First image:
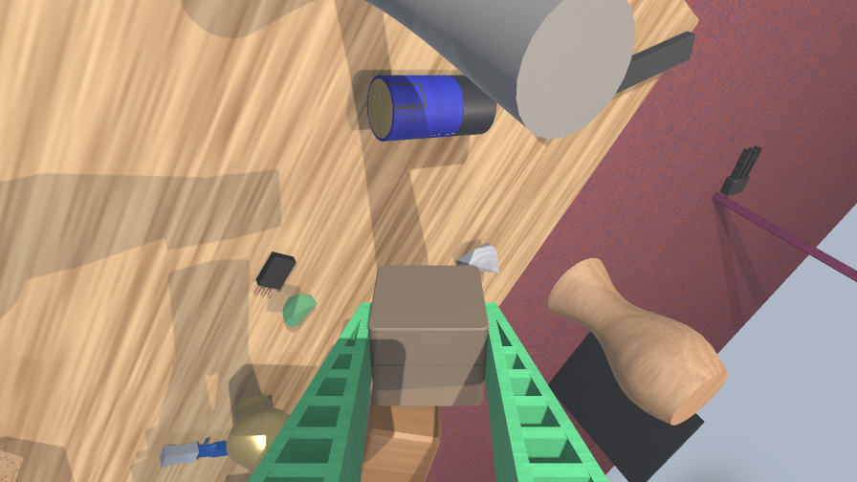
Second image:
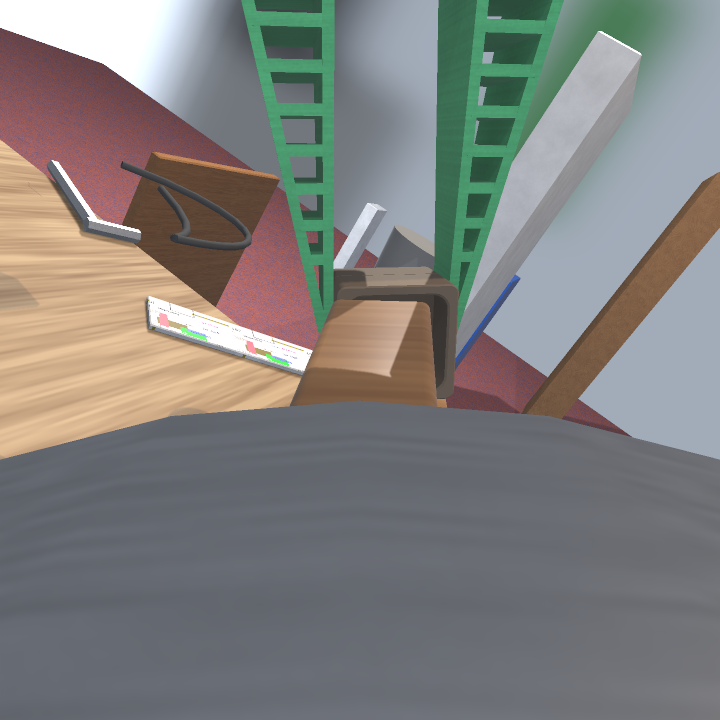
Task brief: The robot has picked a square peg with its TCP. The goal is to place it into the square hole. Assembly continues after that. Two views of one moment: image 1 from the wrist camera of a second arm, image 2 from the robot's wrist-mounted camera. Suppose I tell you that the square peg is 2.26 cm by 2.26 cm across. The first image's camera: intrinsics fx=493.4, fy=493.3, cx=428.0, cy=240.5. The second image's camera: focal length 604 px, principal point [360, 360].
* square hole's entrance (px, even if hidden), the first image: [428, 367]
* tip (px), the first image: [406, 405]
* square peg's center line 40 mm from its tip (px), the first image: [385, 476]
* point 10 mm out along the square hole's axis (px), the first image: [428, 391]
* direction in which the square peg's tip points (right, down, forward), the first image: [0.22, -0.81, -0.54]
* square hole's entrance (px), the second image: [397, 345]
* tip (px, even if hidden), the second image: [380, 345]
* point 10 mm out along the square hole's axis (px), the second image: [406, 357]
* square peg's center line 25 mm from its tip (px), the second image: [373, 390]
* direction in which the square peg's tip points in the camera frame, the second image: [0.08, -0.38, 0.92]
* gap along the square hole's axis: 12.0 mm
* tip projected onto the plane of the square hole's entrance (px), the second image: [372, 331]
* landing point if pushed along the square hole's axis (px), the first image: [406, 376]
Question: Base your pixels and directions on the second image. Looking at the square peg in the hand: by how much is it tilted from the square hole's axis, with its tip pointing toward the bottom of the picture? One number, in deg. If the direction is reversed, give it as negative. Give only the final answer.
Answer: -4.4
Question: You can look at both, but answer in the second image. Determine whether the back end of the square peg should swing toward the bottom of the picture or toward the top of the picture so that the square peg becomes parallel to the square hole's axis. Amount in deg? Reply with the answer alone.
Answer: up, 4.4°
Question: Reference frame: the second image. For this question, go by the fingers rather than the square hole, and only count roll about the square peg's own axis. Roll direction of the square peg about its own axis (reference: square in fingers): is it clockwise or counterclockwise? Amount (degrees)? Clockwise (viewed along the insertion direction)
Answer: clockwise, 0.2°
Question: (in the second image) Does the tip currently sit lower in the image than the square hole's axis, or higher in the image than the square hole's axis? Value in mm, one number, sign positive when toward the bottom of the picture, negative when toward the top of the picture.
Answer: -4.0
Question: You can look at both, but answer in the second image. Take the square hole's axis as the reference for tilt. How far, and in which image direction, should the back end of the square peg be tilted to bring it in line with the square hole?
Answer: 12.6° to the right
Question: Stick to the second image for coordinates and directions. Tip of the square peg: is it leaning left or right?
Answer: Right.
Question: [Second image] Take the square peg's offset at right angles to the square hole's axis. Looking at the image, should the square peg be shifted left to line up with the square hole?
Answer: No
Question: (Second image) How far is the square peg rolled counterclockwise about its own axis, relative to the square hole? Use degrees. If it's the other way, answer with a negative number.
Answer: 0.0
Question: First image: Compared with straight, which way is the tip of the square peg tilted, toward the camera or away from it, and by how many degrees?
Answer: Toward the camera, 4.9°
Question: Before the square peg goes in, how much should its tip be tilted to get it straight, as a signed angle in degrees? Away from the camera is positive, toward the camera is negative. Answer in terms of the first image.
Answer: +4.9°
